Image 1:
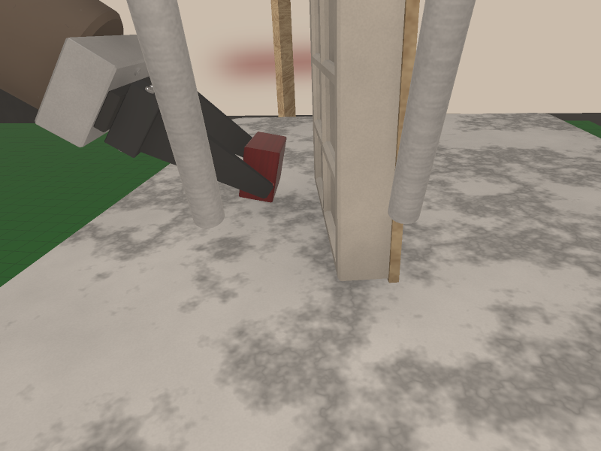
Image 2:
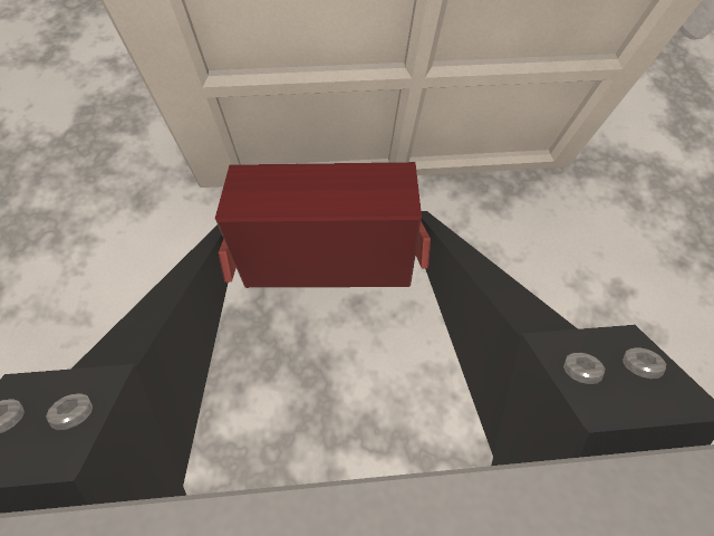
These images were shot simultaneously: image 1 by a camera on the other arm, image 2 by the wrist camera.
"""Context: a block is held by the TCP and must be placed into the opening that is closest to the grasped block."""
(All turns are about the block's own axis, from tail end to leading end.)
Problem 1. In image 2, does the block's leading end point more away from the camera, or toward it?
away

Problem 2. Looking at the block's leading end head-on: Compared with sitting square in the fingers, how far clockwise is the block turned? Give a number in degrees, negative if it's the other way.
2

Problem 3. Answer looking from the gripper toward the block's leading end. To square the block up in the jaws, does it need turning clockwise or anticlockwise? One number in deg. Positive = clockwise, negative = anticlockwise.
2
